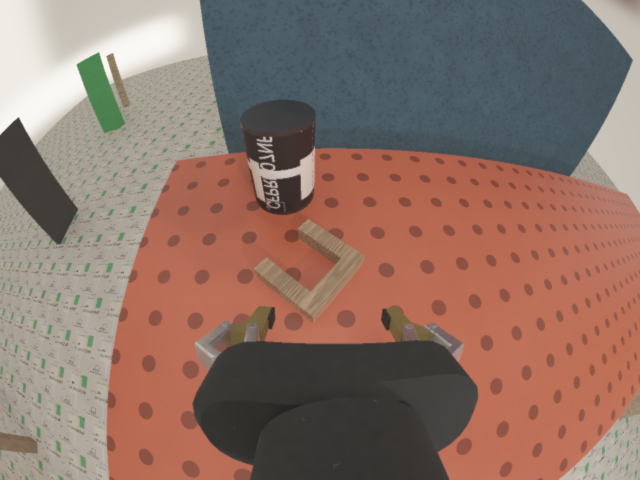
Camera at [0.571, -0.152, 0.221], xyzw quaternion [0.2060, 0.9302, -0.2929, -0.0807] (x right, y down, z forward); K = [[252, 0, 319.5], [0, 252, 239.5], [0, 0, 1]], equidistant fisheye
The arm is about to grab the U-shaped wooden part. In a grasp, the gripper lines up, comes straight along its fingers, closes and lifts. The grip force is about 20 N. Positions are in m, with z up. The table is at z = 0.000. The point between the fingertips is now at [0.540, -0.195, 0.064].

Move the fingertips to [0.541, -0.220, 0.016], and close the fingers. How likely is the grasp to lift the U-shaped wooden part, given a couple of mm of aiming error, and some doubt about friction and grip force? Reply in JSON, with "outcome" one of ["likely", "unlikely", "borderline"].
{"outcome": "unlikely"}
